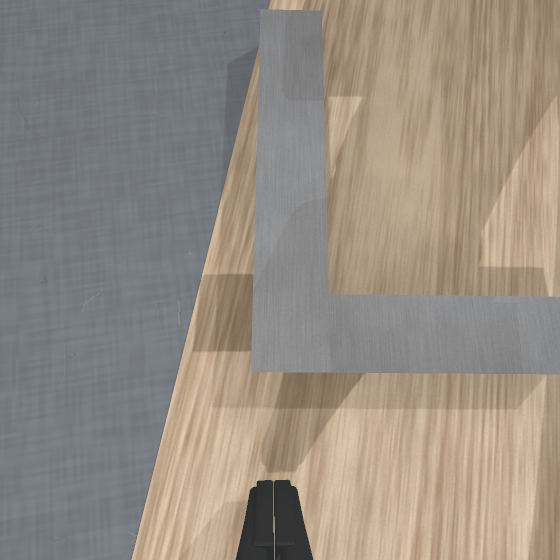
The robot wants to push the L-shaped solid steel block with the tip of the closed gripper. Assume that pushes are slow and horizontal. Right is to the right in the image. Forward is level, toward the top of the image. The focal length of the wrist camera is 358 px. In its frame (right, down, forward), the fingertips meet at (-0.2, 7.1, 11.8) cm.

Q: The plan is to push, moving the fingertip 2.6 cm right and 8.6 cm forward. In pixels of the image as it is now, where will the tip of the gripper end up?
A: (341, 248)

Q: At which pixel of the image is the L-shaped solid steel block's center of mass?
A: (341, 231)

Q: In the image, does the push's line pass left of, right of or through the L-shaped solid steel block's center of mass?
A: Through it

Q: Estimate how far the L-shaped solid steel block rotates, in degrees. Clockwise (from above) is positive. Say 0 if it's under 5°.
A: 0
